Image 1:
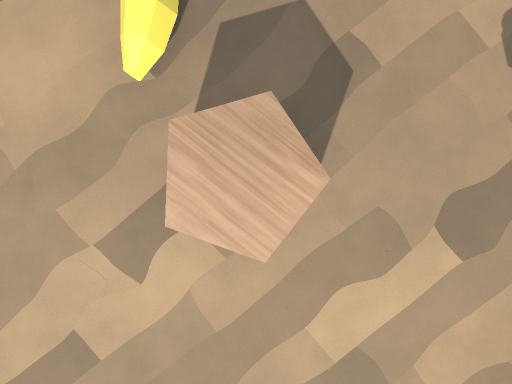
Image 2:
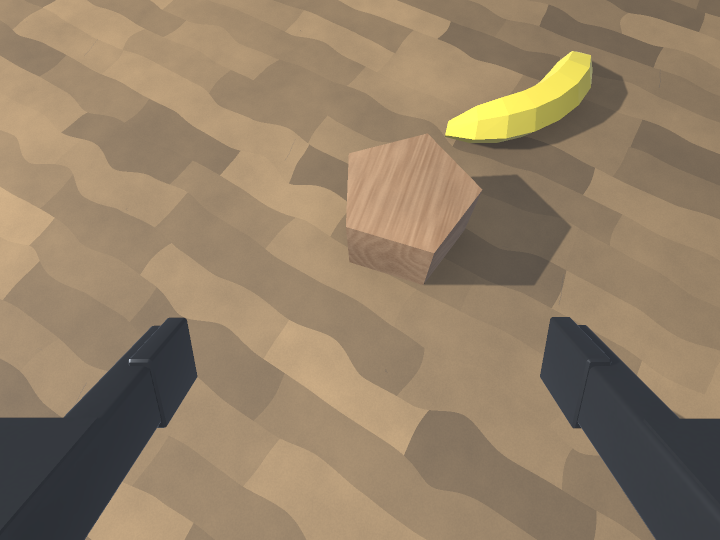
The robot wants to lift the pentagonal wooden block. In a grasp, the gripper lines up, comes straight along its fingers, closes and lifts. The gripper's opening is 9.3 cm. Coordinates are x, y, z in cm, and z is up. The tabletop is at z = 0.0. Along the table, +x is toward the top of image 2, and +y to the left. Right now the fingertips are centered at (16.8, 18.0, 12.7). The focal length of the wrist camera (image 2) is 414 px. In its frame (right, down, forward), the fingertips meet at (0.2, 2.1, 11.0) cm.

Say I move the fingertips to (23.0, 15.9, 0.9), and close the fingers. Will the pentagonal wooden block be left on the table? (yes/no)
yes

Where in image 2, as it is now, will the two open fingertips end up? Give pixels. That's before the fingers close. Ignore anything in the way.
(321, 288) and (480, 287)

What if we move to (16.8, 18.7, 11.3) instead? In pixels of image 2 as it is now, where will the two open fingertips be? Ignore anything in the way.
(185, 358) and (499, 358)

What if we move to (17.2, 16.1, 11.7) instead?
(273, 341) and (593, 341)
